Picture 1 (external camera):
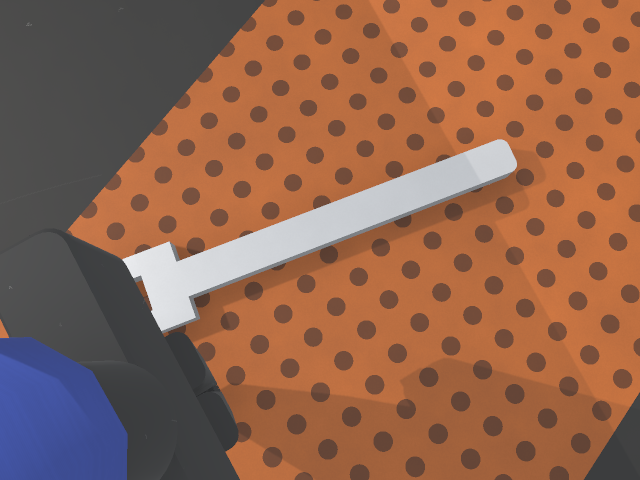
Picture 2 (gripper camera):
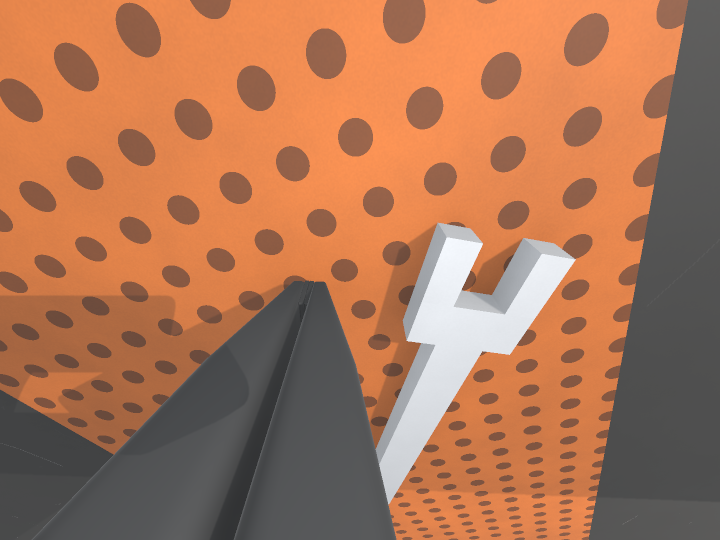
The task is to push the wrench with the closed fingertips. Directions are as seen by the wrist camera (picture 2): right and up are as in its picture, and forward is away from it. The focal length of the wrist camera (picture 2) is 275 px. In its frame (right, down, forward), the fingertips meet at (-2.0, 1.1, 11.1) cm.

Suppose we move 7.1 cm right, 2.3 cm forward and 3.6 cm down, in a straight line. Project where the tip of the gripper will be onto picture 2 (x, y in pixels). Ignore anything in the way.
(465, 367)

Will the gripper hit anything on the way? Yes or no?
Yes
